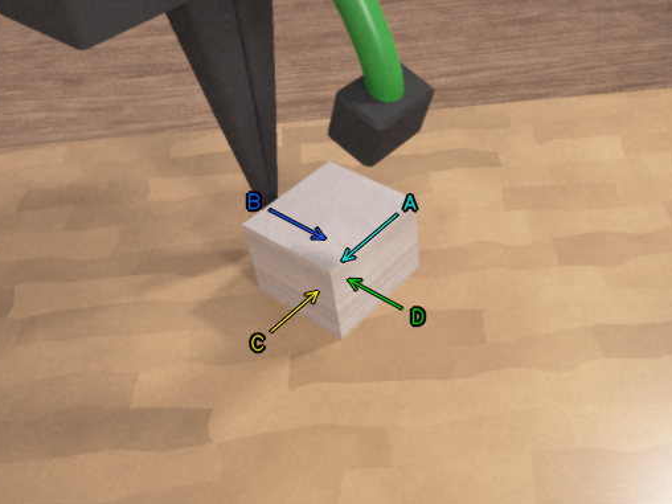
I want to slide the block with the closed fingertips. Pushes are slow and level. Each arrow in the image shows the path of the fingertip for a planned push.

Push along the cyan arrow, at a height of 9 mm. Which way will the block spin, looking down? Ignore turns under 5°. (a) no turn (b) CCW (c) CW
a
